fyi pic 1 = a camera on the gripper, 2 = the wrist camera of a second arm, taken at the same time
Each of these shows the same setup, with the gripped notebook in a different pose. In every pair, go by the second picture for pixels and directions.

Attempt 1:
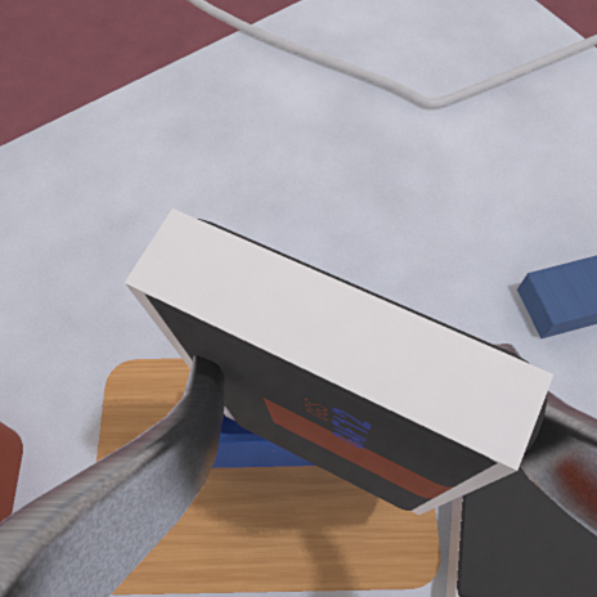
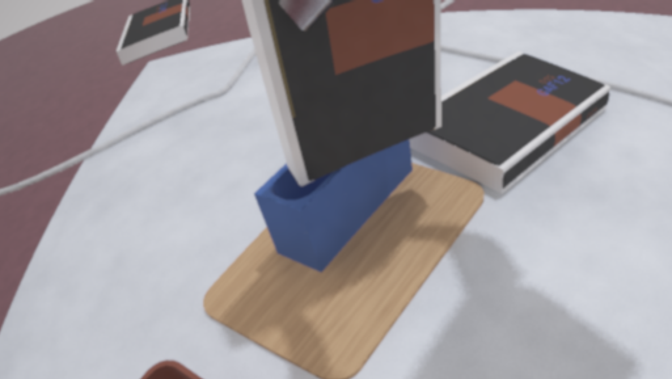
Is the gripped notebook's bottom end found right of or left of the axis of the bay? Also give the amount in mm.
Right, 14.3 mm
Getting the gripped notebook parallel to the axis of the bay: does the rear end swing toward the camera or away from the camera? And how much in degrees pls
Away, 5.1°
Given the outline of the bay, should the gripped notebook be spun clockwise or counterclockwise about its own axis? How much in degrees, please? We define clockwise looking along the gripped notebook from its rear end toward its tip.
Counterclockwise, 28.5°
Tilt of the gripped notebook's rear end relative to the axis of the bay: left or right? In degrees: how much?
Right, 1.3°
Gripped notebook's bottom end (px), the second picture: [366, 143]
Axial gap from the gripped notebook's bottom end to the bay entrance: 1.7 mm

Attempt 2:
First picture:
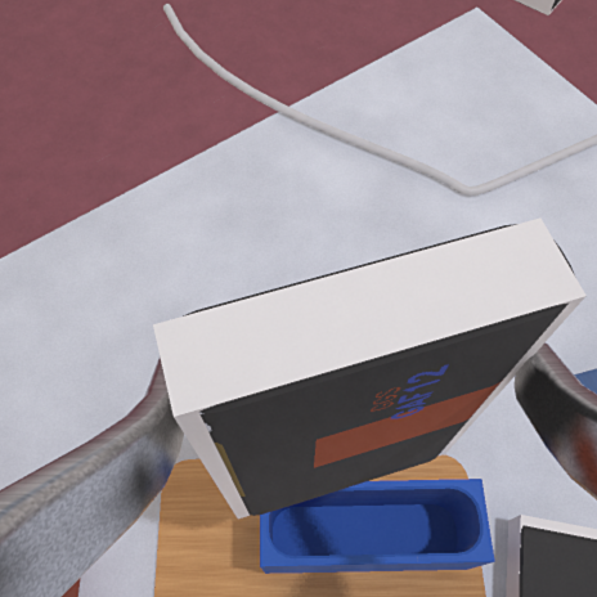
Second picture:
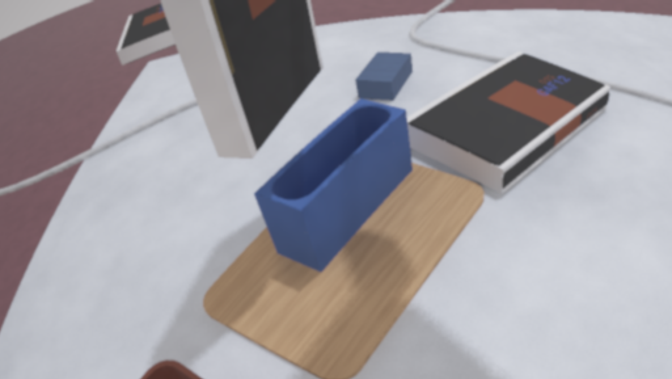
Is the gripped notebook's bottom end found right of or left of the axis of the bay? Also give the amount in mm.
Left, 19.7 mm
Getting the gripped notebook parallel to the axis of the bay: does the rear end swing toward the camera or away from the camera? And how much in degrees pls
0.0°
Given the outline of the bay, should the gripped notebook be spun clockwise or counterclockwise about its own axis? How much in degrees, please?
Clockwise, 15.7°
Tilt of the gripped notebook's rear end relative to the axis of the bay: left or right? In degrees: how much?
0.0°
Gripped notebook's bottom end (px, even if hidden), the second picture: [275, 107]
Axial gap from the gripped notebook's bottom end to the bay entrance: 26.4 mm

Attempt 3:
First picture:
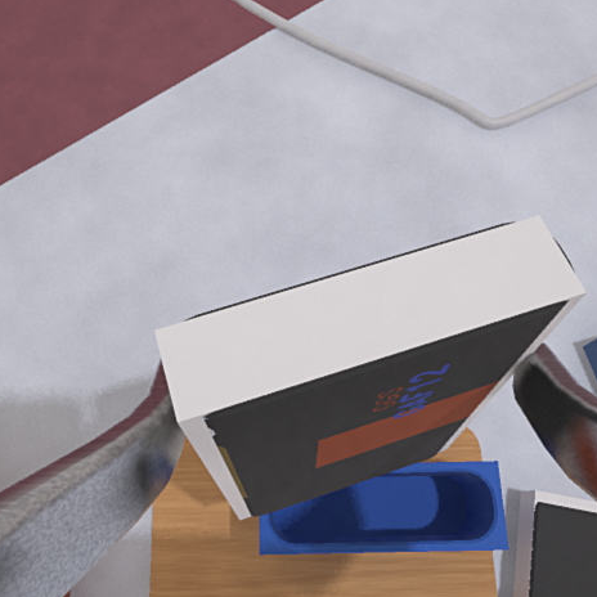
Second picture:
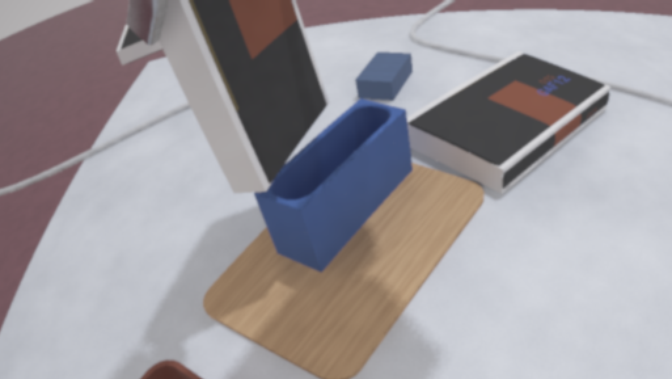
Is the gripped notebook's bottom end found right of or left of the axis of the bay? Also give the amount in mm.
Left, 19.7 mm
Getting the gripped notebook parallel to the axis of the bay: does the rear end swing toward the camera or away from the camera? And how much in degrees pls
Toward, 6.6°
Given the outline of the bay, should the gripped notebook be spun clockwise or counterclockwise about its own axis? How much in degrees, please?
Clockwise, 17.0°
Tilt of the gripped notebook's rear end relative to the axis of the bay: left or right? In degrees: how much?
Left, 5.6°
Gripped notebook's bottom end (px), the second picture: [285, 143]
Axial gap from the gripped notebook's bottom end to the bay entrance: 7.8 mm

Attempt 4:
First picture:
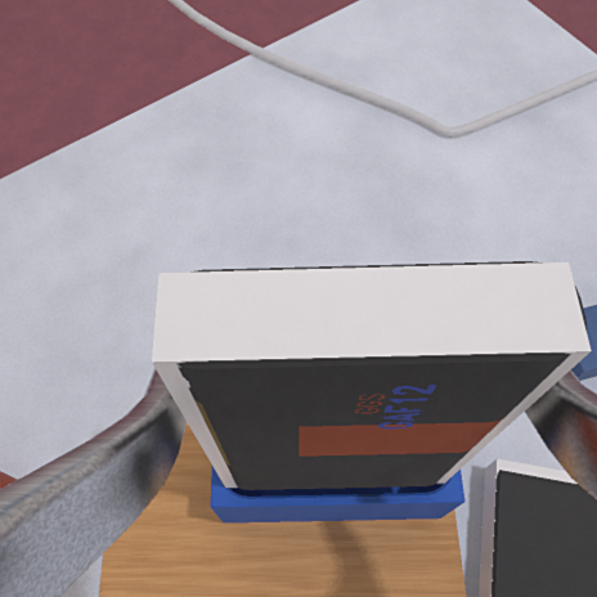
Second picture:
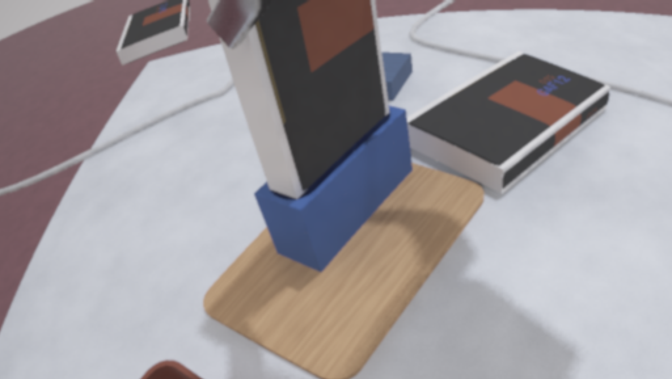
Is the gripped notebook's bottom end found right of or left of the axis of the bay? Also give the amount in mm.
0.0 mm
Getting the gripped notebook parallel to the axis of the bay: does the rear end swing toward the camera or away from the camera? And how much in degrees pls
0.0°
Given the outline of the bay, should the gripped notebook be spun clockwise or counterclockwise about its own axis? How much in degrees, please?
0.0°
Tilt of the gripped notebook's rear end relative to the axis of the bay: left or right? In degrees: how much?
0.0°
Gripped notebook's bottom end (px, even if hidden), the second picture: [333, 146]
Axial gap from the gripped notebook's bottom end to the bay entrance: 0.2 mm

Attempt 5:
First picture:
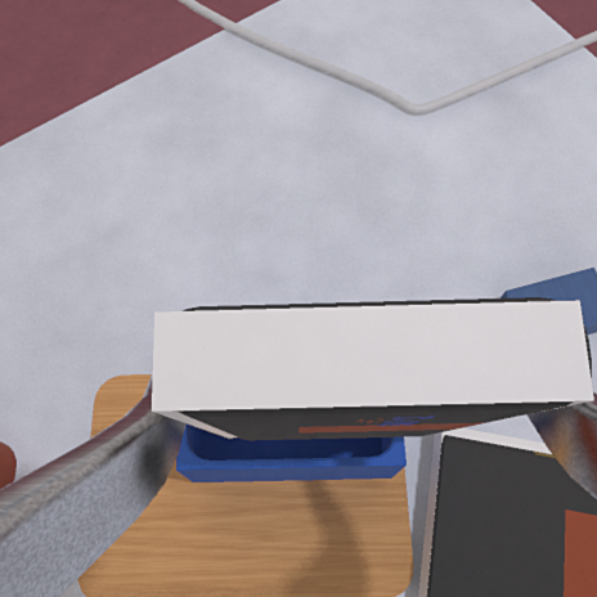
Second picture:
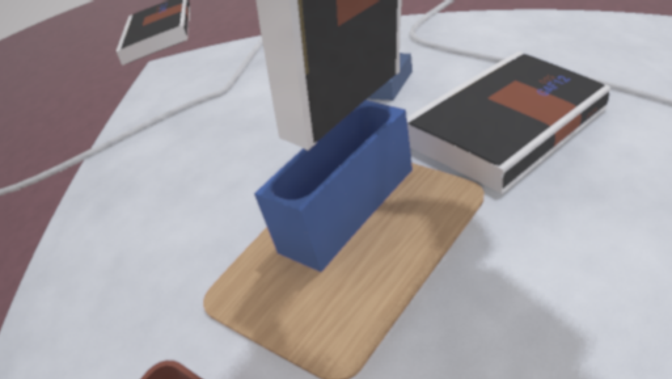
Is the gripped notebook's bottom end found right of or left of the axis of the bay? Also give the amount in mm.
Right, 8.4 mm
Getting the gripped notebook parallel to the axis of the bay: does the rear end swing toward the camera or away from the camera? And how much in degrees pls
Away, 5.6°
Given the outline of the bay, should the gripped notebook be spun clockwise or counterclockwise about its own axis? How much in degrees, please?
0.0°
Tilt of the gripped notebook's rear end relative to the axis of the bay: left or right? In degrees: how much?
Right, 5.6°
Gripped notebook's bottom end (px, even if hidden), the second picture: [343, 101]
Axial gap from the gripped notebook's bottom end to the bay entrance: 15.0 mm

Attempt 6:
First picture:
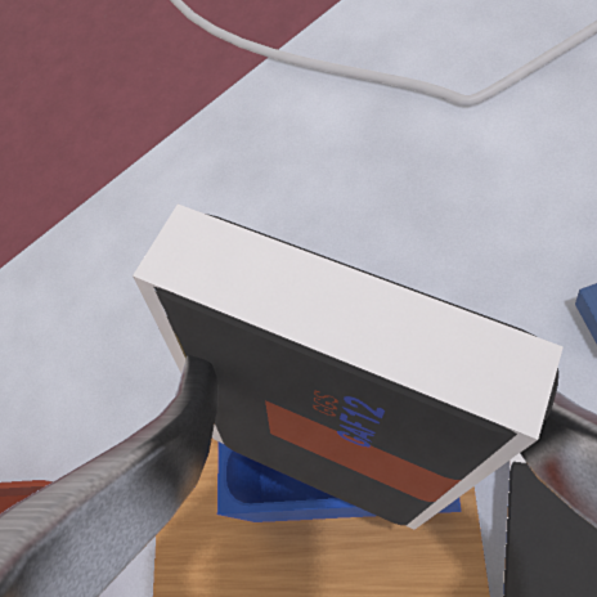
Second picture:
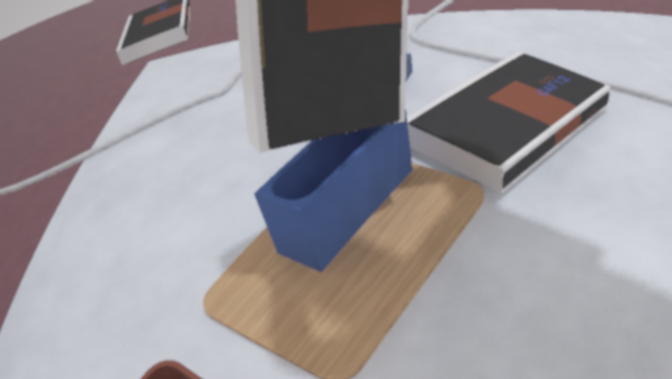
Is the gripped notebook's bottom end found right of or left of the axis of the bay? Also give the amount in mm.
Right, 0.1 mm
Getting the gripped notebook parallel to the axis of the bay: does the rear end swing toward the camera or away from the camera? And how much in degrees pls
Toward, 13.5°
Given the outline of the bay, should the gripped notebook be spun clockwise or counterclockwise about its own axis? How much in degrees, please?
Counterclockwise, 25.1°
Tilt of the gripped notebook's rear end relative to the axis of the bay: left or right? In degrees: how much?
Right, 9.3°
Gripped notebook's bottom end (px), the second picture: [329, 129]
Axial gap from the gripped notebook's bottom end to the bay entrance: 9.1 mm
